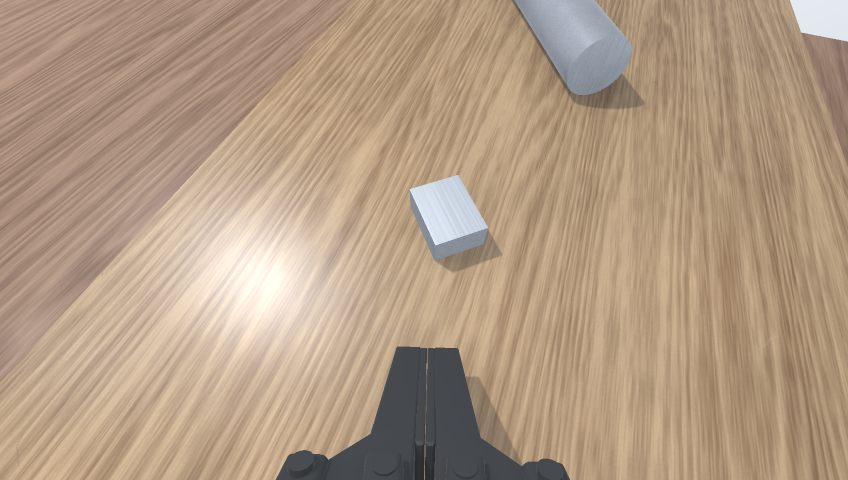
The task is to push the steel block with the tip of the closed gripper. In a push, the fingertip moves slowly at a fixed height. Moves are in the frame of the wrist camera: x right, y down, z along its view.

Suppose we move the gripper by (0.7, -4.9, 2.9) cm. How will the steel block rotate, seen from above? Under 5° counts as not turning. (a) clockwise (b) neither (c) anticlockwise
a

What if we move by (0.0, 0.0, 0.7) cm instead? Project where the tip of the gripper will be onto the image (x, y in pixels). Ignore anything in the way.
(426, 362)

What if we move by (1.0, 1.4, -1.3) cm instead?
(461, 436)
